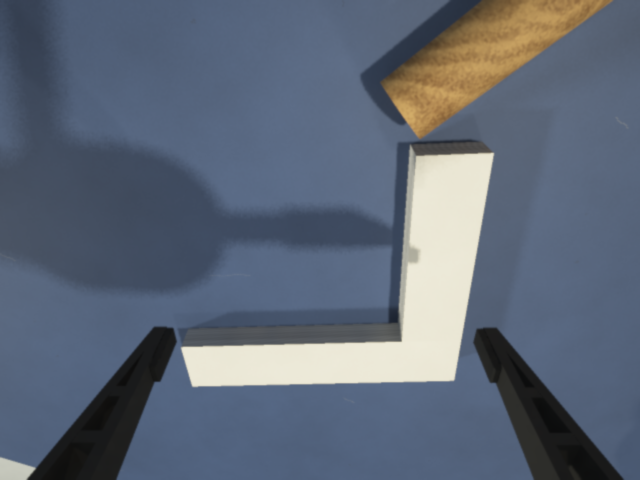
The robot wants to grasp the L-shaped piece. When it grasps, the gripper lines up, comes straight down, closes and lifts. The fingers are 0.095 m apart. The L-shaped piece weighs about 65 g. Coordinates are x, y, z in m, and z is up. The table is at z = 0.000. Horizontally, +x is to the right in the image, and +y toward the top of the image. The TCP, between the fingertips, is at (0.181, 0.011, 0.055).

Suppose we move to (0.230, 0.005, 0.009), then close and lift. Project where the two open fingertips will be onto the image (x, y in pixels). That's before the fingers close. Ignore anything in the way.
(328, 267) and (557, 267)

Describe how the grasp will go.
It's held firmly, and lifts cleanly.

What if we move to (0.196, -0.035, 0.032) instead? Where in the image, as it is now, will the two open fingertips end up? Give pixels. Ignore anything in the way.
(244, 377) and (471, 378)

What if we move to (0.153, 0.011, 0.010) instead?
(139, 256) and (371, 257)
